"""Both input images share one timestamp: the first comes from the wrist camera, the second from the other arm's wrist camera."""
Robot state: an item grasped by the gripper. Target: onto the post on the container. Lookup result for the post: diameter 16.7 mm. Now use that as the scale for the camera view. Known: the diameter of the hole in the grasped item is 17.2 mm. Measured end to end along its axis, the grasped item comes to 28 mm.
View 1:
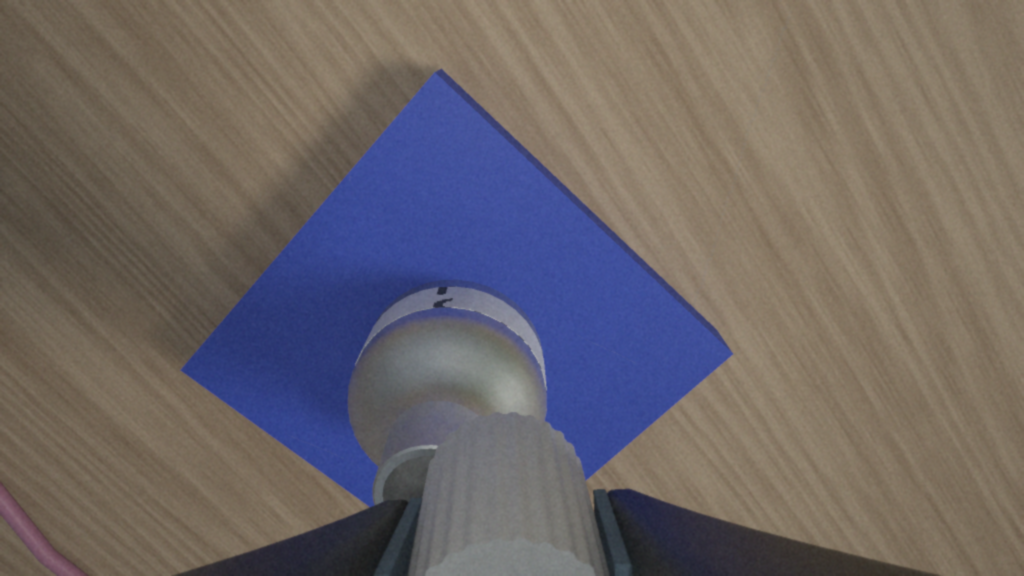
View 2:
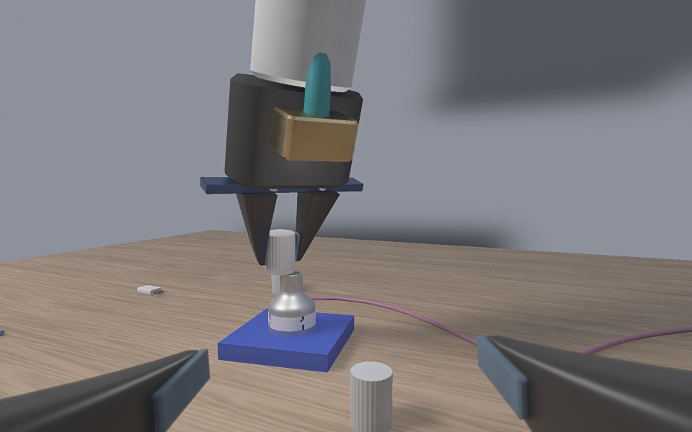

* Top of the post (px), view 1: x=431, y=497
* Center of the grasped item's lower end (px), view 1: x=505, y=485
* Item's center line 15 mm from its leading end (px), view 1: x=507, y=554
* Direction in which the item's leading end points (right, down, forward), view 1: [-0.03, -0.23, 0.97]
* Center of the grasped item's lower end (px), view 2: x=280, y=270
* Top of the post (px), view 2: x=291, y=273
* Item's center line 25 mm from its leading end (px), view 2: x=280, y=236
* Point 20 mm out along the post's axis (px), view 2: x=291, y=246
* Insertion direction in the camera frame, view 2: [0.00, 1.00, 0.10]
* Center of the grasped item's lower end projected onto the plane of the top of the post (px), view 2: x=280, y=276
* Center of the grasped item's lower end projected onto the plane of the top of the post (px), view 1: x=505, y=466

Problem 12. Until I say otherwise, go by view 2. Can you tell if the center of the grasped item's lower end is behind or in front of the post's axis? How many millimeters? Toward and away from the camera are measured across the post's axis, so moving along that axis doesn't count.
In front, 8.5 mm

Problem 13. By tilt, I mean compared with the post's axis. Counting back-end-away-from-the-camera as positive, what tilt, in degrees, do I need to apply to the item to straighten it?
7 degrees

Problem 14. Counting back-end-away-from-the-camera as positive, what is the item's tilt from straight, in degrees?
-7 degrees

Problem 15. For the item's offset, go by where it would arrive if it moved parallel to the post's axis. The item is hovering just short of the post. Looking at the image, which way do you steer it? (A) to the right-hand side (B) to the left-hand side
A

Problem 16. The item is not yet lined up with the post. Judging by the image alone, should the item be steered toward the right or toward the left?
Toward the right

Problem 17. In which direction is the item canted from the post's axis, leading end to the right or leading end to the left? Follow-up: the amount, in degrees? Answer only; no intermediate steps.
Left, 1°

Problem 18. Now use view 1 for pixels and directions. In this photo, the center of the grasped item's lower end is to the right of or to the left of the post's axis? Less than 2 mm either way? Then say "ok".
Right
